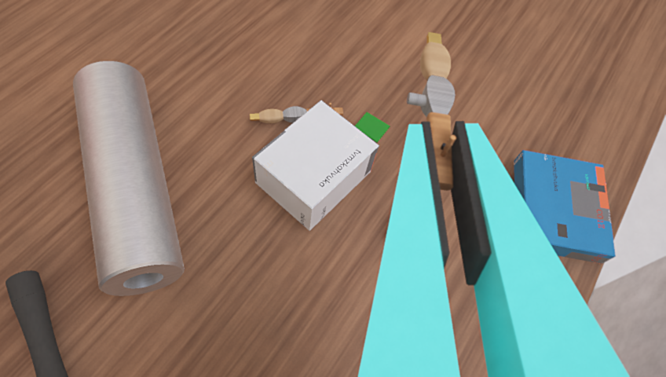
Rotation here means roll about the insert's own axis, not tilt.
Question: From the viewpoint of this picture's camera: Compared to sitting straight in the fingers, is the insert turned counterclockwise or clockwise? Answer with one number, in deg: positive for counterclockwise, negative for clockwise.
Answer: -11
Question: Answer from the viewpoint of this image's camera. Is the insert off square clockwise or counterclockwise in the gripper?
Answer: Clockwise
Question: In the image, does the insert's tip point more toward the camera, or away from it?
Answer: Away
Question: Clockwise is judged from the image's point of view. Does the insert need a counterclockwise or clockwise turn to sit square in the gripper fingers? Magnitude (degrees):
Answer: Counterclockwise, 11 degrees
